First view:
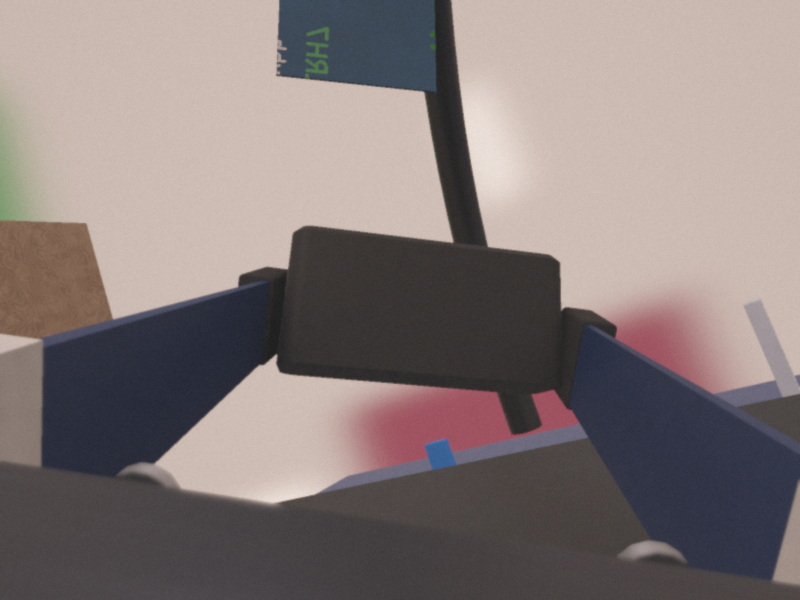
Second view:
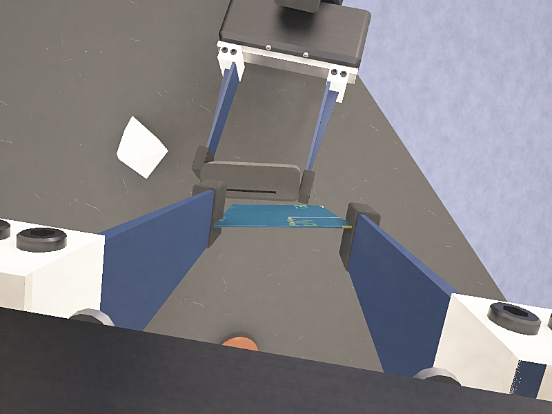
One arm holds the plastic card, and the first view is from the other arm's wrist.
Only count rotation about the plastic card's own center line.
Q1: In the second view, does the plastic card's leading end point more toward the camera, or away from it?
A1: Away

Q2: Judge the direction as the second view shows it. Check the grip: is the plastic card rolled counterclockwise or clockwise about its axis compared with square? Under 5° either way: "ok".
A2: Counterclockwise

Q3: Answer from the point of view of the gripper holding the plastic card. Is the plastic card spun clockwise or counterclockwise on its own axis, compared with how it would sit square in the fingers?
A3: Counterclockwise
